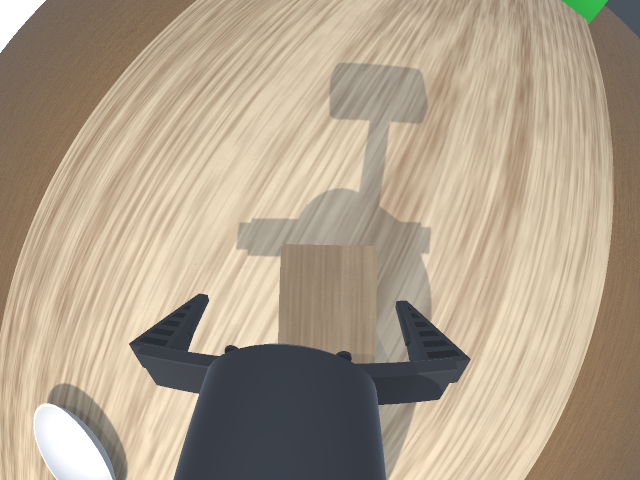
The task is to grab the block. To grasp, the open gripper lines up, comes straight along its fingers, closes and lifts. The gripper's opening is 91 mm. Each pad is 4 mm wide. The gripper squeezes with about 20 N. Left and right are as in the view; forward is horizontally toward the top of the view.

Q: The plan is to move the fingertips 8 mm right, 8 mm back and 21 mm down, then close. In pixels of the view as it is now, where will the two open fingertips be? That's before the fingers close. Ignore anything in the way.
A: (236, 312) and (400, 316)

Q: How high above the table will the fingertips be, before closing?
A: 54 mm

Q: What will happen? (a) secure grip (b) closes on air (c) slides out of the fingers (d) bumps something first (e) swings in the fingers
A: a

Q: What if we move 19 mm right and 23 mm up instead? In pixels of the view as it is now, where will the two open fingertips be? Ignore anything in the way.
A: (229, 299) and (451, 302)
